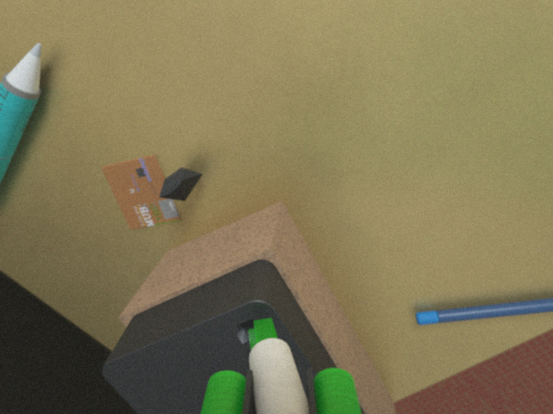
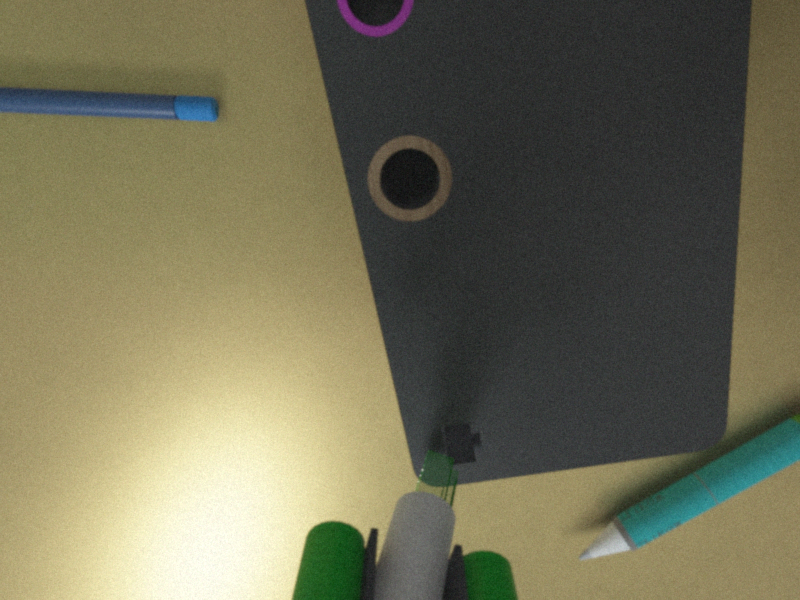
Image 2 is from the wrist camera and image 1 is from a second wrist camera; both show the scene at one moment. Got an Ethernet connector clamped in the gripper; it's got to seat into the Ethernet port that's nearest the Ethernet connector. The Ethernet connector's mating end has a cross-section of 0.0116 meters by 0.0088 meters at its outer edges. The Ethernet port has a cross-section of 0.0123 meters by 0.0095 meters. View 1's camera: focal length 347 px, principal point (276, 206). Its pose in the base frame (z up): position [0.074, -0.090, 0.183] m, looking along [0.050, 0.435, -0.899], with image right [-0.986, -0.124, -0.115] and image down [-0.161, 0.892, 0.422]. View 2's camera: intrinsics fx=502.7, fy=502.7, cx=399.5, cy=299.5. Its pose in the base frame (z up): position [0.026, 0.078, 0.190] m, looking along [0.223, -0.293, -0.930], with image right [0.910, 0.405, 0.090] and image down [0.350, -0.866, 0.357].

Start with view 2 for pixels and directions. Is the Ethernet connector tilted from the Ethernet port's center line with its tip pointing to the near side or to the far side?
near side
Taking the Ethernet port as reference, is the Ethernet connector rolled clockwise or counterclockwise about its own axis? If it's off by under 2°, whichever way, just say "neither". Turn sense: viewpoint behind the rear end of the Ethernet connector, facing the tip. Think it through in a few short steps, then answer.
Across its tip, its midline runs from (419, 463) to (452, 475)
Matched to the Ethernet port, that would run from (418, 469) to (452, 470)
So it's rolled about 25° clockwise
=> clockwise
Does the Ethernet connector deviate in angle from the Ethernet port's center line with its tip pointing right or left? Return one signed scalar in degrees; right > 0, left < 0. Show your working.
Tip at (435, 469)
30 mm back along its center line: (408, 577)
If it were straight, that would be at (443, 575)
The difference has a component of 34.7 px left
At about 5.05 px/mm, that's 34.7 / 5.05 = 6.9 mm
Its rear end leans asin(6.9 / 30) = 13° that way, so its tip points right
=> +13
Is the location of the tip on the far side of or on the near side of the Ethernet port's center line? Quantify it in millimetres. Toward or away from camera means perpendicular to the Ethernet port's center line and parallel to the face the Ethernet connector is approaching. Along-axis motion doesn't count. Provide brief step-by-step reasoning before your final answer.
View 2: tip at (435, 469), Ethernet port at (458, 444)
View 1: tip at (263, 332), Ethernet port at (252, 333)
Let g be the gap along the axis, d the offset away from view 2's camera, and s the offset to the right in view 2
s ≈ -6.5 mm
In view 2 it looks 5.3 mm out along the axis: 0.62 g + 0.78 d + 0.03 s = 5.3
In view 1 it looks -0.7 mm out along the axis: 0.68 g - 0.64 d + 0.37 s = -0.7
Solving: g = 5.2 mm, d = 2.9 mm
=> 2.9 mm to the far side
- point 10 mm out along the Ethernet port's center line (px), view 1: (249, 353)
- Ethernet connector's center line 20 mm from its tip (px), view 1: (272, 370)
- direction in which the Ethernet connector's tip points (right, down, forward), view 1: [-0.18, -0.26, 0.95]
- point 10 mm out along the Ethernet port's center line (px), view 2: (462, 471)
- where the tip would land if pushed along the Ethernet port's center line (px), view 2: (434, 456)
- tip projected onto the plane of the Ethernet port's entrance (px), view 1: (264, 322)
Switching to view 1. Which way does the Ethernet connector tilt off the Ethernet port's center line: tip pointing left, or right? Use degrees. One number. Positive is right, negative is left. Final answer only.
-11
